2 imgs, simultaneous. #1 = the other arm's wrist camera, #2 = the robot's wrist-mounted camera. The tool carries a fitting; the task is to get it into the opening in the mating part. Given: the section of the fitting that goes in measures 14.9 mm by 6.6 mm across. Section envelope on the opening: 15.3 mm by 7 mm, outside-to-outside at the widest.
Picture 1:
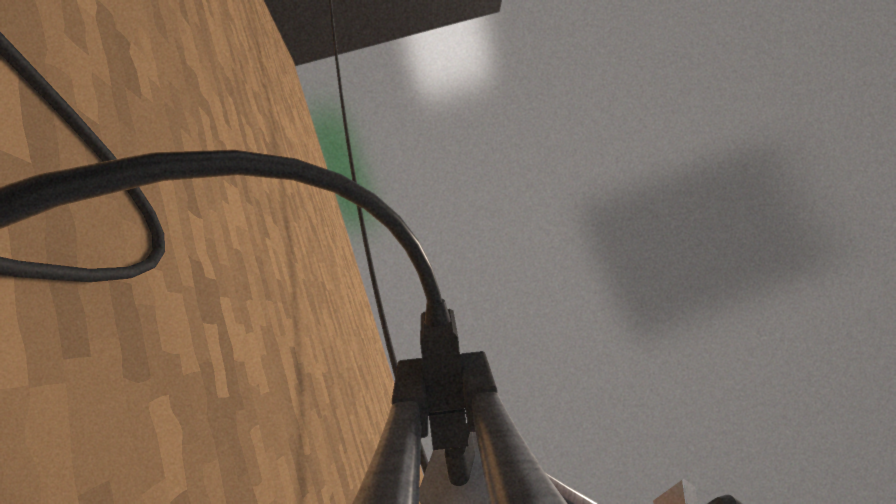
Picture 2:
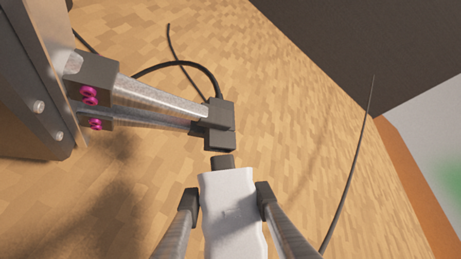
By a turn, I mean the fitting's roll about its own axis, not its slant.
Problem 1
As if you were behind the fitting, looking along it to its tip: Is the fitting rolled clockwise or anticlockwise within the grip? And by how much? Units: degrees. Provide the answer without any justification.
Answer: clockwise, 9 degrees
